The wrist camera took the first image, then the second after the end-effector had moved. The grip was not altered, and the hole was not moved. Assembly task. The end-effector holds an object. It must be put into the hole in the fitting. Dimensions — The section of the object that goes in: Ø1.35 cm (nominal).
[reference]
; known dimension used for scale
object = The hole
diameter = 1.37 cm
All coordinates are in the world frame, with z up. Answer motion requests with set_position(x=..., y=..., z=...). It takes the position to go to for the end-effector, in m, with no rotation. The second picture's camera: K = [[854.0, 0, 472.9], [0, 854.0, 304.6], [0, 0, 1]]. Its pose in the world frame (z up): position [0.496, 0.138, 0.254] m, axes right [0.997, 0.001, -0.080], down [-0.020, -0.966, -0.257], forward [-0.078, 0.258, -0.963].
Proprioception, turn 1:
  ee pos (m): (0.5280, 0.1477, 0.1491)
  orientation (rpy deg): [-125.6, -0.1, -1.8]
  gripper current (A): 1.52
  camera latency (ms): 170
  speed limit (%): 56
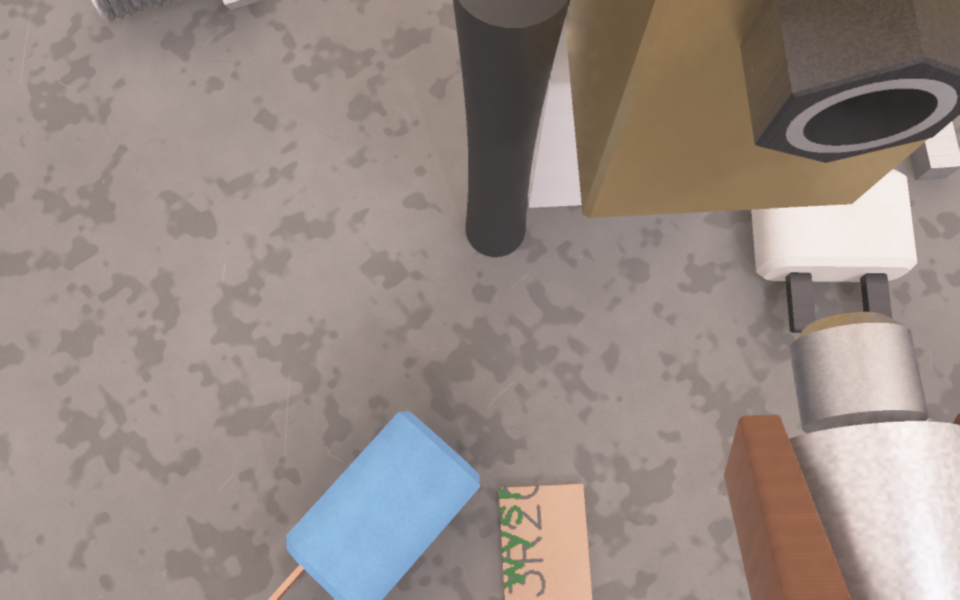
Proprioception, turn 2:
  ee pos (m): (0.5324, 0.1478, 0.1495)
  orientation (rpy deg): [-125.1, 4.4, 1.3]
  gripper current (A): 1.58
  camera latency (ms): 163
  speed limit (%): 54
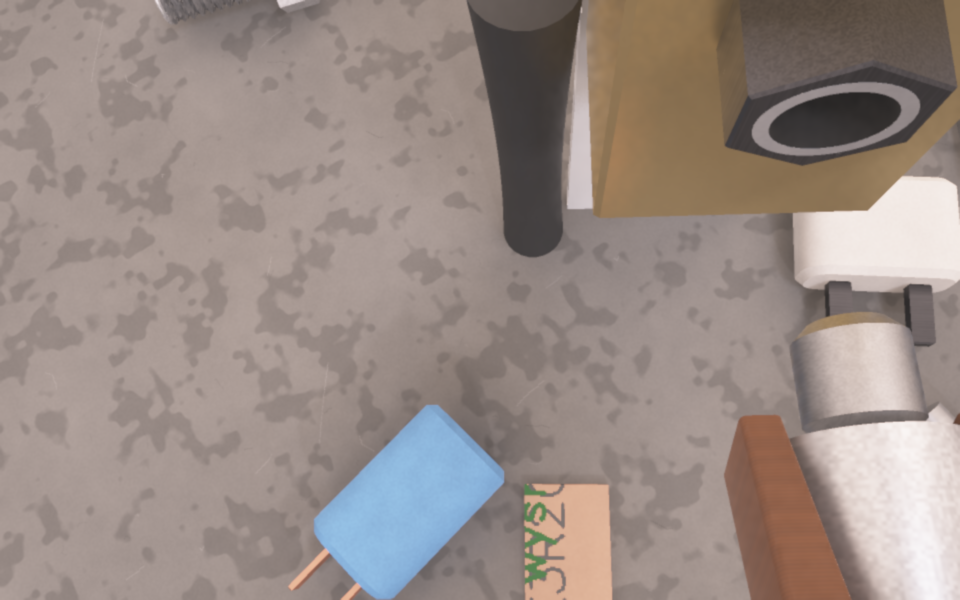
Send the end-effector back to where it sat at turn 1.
set_position(x=0.5280, y=0.1477, z=0.1491)
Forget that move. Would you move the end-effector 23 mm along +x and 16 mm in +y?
set_position(x=0.5554, y=0.1638, z=0.1495)
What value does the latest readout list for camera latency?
163 ms
